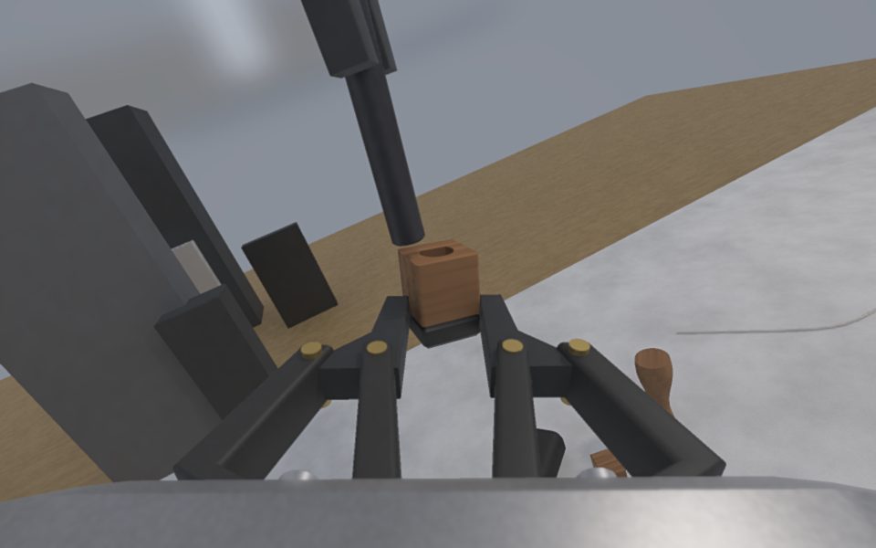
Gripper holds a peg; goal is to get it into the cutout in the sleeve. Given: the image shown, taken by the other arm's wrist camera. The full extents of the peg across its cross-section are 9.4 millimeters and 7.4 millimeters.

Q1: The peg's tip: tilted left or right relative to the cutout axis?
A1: Right

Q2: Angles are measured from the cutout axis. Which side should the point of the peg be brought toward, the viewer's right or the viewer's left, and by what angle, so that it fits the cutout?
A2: The viewer's left, 9°

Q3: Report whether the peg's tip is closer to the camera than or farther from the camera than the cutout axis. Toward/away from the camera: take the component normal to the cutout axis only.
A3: Closer

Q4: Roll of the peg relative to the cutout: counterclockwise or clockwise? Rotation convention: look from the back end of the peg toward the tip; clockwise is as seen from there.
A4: Clockwise

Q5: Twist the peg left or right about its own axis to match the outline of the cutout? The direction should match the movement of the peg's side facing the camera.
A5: Right
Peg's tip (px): (409, 240)
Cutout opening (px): (436, 251)
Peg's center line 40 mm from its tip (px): (367, 84)
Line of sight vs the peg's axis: 72°
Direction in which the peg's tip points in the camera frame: [0.22, 0.89, 0.40]
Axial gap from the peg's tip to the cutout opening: 4.6 mm
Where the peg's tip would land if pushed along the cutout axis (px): (410, 256)
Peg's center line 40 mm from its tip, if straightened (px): (393, 81)
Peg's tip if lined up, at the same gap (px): (435, 235)
